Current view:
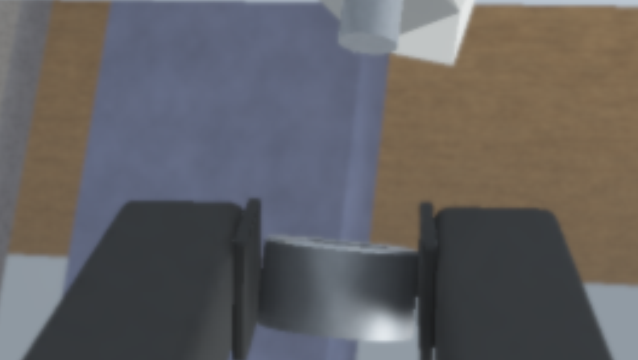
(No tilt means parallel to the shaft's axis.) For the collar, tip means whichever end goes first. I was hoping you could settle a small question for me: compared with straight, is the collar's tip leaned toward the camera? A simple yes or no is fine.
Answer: Yes
